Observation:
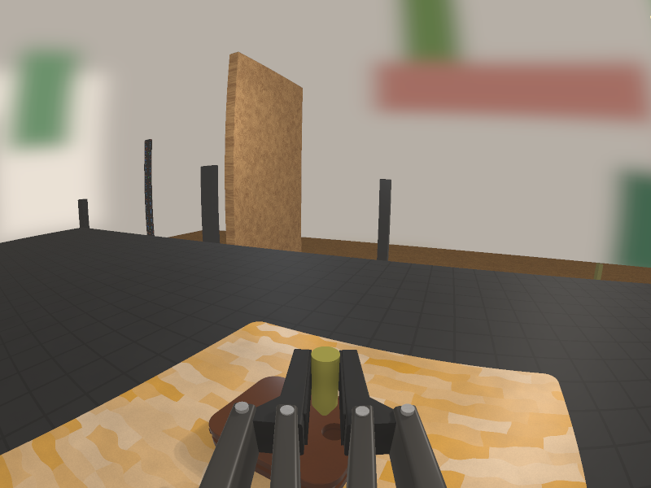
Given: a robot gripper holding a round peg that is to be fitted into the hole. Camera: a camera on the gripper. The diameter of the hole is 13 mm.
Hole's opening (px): (334, 431)
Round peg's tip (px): (324, 413)
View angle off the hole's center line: 44°
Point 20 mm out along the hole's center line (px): (335, 403)
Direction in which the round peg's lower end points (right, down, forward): [-0.02, 0.97, 0.23]
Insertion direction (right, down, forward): [-0.01, 0.98, 0.19]
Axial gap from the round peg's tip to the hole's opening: 12 mm
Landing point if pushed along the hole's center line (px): (324, 429)

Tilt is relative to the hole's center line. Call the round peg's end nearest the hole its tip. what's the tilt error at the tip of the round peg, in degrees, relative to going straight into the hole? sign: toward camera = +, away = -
-2°

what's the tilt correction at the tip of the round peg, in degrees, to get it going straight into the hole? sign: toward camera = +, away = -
+2°

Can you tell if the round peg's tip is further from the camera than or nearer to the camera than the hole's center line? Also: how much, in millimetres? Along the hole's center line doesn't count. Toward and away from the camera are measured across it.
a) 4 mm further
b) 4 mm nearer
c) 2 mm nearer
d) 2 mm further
d

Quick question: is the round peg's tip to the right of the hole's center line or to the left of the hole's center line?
Left
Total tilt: 2°
